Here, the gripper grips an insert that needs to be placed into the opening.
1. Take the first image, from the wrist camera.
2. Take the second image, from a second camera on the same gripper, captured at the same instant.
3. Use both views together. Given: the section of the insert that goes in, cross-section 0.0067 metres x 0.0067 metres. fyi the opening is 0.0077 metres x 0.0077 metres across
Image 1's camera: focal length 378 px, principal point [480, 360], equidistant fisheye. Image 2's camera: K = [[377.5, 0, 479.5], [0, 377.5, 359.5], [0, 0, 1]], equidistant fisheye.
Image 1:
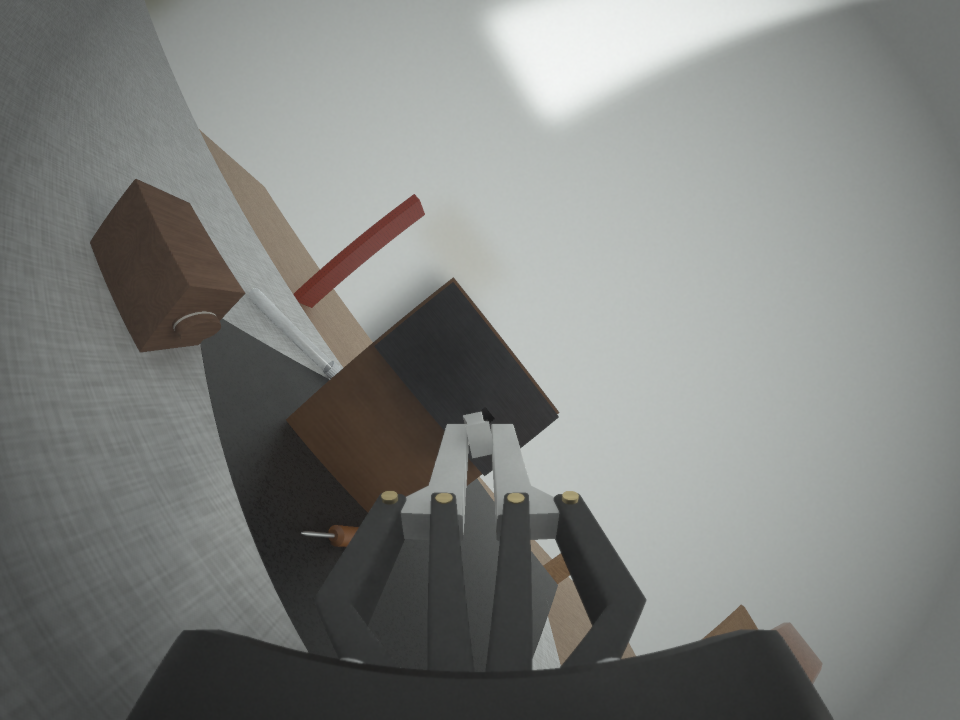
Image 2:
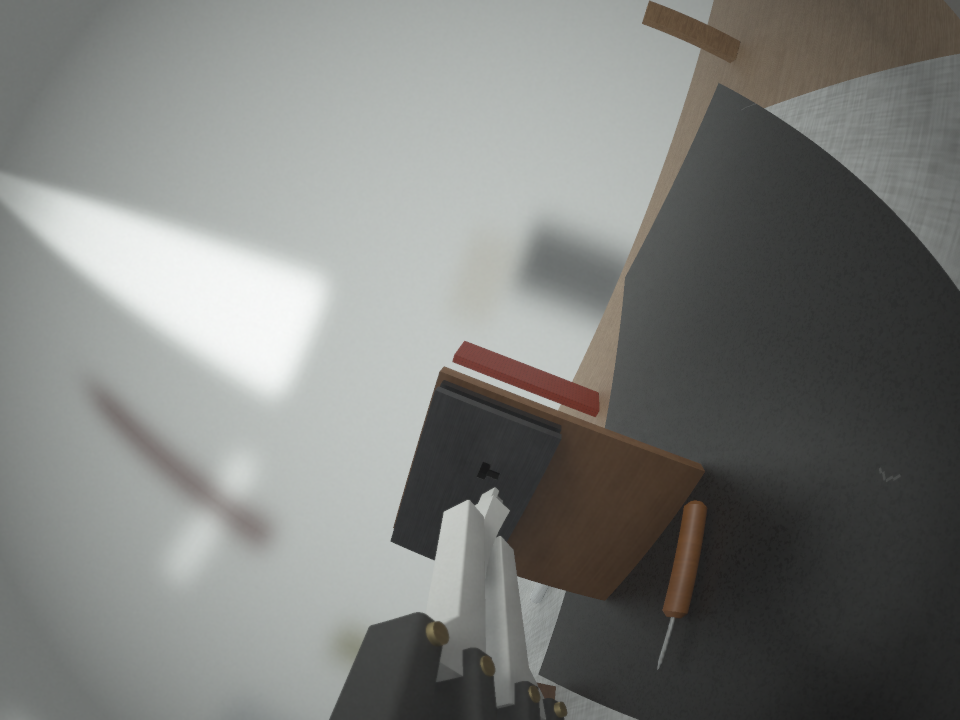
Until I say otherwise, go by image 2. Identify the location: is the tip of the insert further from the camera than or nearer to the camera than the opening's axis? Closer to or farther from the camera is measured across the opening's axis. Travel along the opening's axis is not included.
further
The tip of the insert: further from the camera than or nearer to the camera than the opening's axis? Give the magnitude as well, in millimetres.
further, 3 mm
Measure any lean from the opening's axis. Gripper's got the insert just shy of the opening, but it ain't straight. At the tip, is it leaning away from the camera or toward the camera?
Toward
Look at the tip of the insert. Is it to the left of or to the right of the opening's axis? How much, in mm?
right, 4 mm
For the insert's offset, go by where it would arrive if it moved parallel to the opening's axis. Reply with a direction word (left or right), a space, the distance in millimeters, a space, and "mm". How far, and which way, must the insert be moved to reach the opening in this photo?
left 4 mm
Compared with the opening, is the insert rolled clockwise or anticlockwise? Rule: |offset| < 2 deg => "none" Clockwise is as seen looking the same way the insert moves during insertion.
clockwise
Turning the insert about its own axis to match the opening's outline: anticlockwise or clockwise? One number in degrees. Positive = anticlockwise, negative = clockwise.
27
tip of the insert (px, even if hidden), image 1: [473, 424]
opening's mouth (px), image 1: [483, 417]
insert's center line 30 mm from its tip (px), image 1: [478, 435]
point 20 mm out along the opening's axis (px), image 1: [488, 429]
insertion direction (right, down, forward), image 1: [-0.09, -0.09, 0.99]
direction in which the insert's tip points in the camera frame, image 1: [-0.08, 0.03, 1.00]
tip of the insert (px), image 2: [494, 496]
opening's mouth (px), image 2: [489, 473]
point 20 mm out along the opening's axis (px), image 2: [478, 505]
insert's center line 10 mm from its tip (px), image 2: [487, 514]
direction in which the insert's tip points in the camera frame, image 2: [0.28, -0.35, 0.89]
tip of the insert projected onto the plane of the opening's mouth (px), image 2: [498, 483]
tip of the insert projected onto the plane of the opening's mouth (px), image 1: [472, 419]
